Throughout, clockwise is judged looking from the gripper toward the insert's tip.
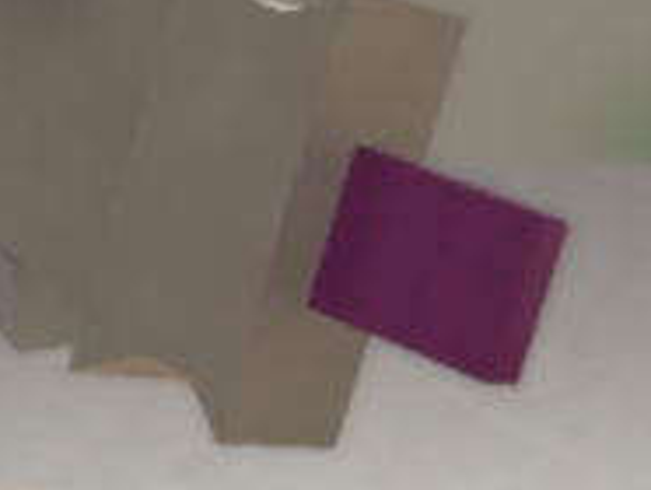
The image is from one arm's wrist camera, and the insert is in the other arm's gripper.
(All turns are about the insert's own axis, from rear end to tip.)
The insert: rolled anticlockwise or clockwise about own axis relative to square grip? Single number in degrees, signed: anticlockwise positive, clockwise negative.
22
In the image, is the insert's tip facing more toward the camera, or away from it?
toward
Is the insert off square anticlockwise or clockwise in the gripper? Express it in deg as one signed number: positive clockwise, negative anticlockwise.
-22
